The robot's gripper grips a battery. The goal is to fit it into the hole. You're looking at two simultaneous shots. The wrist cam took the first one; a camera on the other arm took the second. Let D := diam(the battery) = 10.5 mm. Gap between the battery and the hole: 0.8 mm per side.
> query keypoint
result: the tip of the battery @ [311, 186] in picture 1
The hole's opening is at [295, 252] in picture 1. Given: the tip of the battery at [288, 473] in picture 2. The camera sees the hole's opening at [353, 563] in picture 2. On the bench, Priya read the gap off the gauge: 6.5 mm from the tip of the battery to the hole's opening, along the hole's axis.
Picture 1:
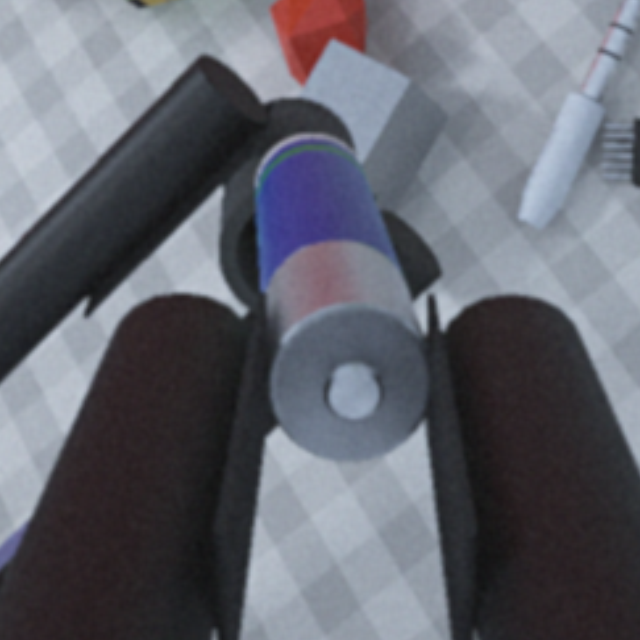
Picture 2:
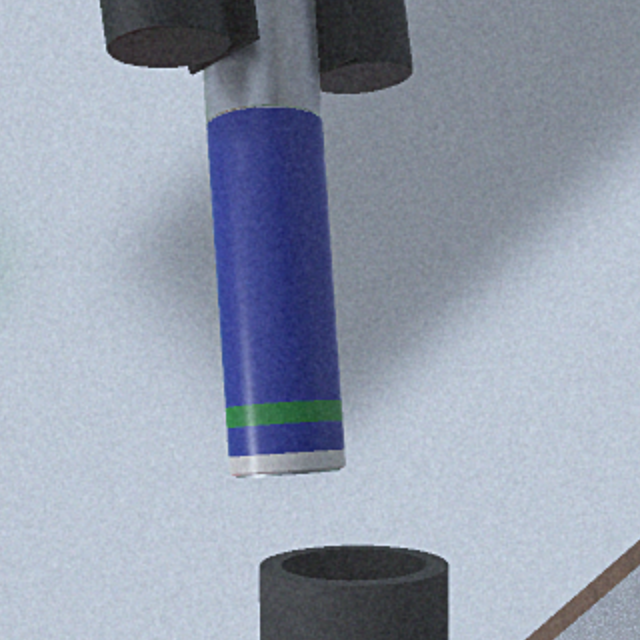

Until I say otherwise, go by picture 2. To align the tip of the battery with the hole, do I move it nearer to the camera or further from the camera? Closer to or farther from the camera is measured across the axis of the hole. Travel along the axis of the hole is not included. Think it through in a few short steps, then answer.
Picture 2: tip at [288, 473], hole at [353, 563]
Picture 1: tip at [311, 186], hole at [295, 252]
Let g be the gap along the axis, d the offset away from picture 2's camera, and s the offset to the right in picture 2
s ≈ -5.6 mm
In picture 2 it looks 8.1 mm out along the axis: 0.98 g + 0.21 d + 0.01 s = 8.1
In picture 1 it looks -6.0 mm out along the axis: 0.43 g - 0.65 d + 0.63 s = -6.0
Solving: g = 6.6 mm, d = 8.2 mm
Answer: nearer
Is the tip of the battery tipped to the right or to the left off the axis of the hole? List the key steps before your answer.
Tip at [288, 473]
30 mm back along its center line: [266, 142]
If it were straight, that would be at [284, 133]
The difference has a component of 19.6 px to the left
At about 11.28 px/mm, that's 19.6 / 11.28 = 1.7 mm
Its back end leans asin(1.7 / 30) = 3° that way, so its tip points to the right
Answer: right
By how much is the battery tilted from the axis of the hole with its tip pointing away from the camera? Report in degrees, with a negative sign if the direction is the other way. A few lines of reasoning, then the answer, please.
If it were straight, the battery would be seen about 83° from end-on
It's seen about 89° from end-on
Its back end leans 89 - 83 = 6° further from the camera, so its tip points nearer to the camera
Answer: -6
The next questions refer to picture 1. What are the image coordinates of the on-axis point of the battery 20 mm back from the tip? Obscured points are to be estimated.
[325, 257]
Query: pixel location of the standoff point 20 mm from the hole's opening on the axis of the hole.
[301, 353]
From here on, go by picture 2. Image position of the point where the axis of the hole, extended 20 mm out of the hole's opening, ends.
[352, 321]
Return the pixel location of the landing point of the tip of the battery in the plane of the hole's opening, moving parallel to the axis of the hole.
[289, 545]
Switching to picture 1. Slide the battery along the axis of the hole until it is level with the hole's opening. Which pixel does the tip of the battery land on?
[308, 161]
